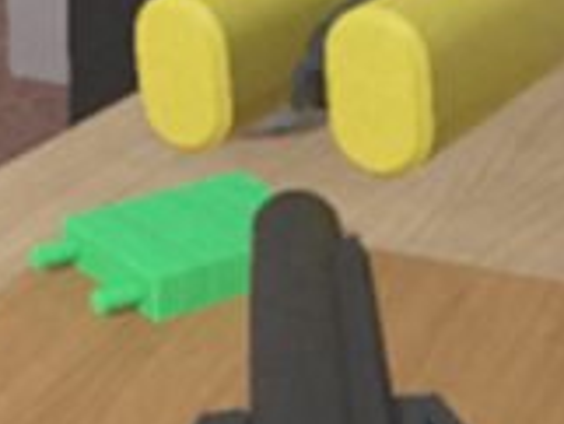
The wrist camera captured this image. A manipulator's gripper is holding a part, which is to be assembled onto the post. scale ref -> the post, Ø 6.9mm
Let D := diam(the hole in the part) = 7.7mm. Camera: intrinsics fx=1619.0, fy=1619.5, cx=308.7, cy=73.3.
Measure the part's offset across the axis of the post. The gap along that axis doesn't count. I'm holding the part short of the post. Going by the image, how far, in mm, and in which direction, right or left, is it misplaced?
3.7 mm, right
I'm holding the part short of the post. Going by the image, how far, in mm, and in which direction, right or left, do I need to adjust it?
3.7 mm, left
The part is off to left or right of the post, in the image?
Right
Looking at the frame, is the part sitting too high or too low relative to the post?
Too low
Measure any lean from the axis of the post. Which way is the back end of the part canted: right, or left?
It's canted right.
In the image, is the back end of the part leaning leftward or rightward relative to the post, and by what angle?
Rightward, 20°
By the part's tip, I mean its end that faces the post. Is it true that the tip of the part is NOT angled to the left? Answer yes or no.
no
